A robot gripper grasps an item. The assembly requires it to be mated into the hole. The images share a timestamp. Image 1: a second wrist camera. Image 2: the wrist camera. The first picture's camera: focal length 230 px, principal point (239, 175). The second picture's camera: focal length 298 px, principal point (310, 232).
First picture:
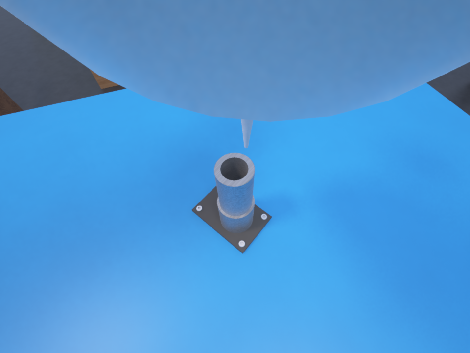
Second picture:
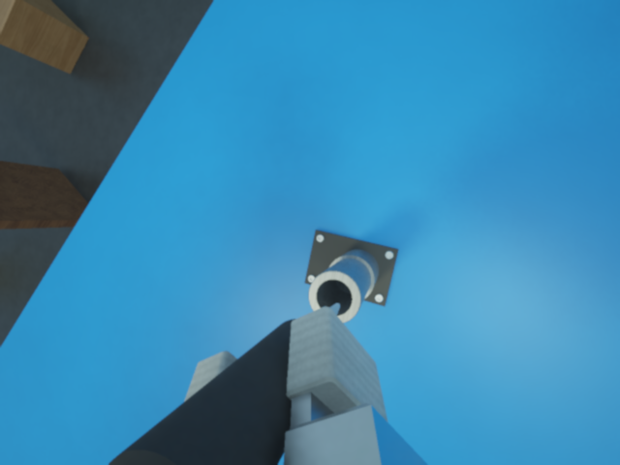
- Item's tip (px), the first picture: (246, 146)
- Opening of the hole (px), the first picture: (234, 168)
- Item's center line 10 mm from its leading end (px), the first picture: (246, 133)
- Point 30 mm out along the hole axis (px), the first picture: (232, 137)
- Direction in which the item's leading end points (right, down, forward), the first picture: [0.00, 0.57, 0.82]
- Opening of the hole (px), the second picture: (333, 297)
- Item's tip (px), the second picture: (337, 305)
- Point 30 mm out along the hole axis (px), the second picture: (317, 317)
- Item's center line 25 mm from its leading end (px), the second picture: (321, 325)
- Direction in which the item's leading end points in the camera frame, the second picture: [0.30, -0.03, 0.95]
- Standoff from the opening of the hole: 2.3 cm
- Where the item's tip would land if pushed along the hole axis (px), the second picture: (347, 292)
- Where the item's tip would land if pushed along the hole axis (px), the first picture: (245, 169)
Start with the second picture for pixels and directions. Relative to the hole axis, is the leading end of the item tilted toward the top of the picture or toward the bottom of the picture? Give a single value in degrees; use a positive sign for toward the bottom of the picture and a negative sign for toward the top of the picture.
1
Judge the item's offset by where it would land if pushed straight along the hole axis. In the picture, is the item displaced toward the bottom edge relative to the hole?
No
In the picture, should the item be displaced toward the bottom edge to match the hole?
Yes
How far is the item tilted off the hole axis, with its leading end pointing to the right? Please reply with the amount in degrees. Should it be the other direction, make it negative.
0
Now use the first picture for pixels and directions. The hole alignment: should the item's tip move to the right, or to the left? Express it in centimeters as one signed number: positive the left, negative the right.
0.7
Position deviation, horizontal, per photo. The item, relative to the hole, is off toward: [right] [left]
Right
